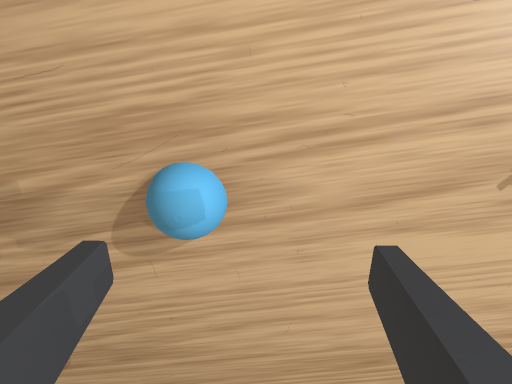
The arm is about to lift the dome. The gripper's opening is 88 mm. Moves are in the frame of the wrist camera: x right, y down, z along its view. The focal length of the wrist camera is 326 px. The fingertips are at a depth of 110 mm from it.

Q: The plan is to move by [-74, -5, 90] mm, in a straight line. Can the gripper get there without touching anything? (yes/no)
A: no
